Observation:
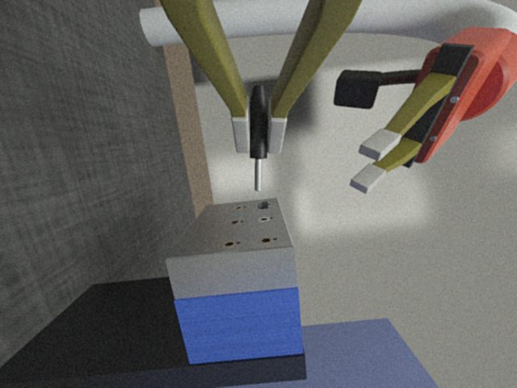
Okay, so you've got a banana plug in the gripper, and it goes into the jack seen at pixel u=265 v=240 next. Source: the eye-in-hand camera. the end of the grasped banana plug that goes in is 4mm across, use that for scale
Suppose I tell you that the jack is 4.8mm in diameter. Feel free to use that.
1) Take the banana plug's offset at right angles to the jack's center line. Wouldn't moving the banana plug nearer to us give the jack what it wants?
Yes
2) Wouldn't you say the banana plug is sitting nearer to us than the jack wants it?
No
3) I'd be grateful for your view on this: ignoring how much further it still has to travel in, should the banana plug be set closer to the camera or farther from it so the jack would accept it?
closer
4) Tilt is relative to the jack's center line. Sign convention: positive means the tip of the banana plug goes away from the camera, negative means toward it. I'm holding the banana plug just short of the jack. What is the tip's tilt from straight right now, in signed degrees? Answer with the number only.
3
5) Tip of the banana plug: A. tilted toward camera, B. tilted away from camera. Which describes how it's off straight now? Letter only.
B
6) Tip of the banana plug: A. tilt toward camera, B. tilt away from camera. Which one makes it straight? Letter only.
A
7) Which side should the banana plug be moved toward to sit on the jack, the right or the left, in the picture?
right
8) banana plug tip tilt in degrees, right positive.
-7
